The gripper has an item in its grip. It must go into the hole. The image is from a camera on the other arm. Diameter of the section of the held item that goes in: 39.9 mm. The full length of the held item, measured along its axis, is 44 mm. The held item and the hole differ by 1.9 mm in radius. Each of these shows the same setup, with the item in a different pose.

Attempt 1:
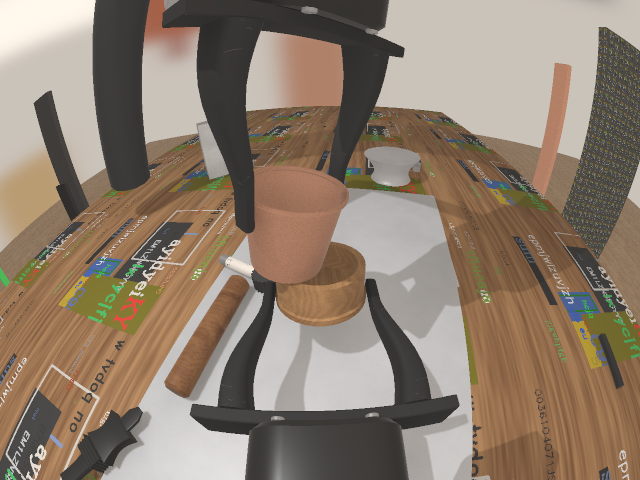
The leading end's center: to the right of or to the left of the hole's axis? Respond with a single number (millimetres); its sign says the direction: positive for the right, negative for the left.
-18
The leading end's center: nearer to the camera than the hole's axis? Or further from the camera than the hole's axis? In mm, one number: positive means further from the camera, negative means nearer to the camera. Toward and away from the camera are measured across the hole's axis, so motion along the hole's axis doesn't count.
-1
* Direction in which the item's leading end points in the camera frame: [-0.14, 0.78, 0.61]

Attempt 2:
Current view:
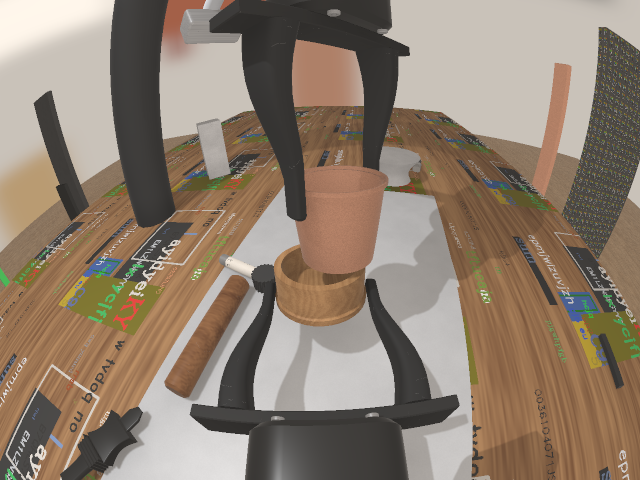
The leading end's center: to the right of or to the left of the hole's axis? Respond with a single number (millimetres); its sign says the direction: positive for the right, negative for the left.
10
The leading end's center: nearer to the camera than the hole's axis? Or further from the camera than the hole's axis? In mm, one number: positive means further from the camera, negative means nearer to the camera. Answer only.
2
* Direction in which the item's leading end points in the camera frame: [0.06, 0.86, 0.51]

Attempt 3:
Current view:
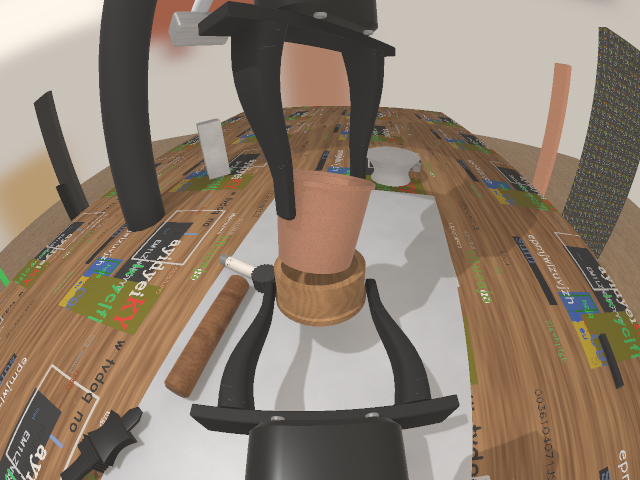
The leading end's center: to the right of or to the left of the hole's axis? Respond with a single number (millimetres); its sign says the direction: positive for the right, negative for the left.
-2
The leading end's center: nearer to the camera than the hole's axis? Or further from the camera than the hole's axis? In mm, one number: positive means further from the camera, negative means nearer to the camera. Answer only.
-2
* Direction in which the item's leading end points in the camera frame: [-0.11, 0.92, 0.38]
